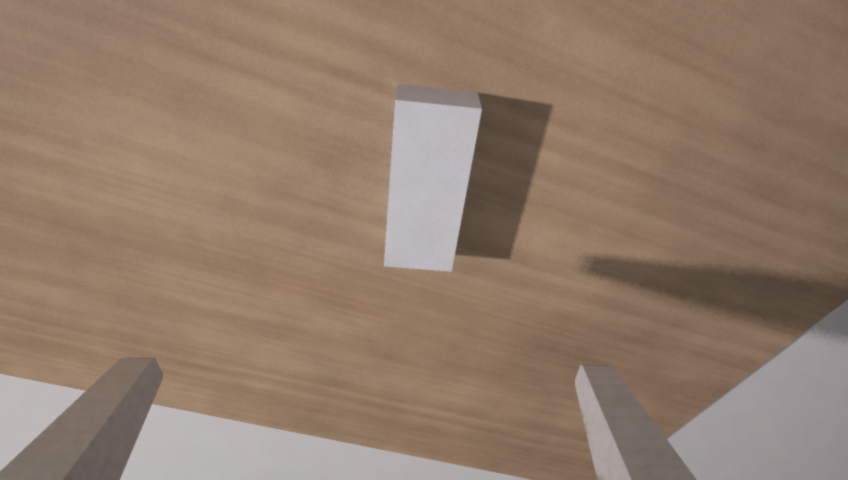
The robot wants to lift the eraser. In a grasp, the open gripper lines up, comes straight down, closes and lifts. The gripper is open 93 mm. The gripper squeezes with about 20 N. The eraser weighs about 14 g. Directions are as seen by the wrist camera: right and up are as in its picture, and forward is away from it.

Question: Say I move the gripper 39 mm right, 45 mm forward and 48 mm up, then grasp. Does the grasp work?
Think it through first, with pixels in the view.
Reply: Open fingertips: (363, 177) and (653, 184)
Their height above the table: 3 mm
Way in: clear.
The fingers overlap it by 10 mm from their tips.
Width at the pads: 22 mm
Once gripped, the pads press on it head-on.
Weight: about 14 g
Center of mass: (426, 186), 1 mm horizontally from the middle of where it's gripped
The pads can hold that.
Answer: Yes
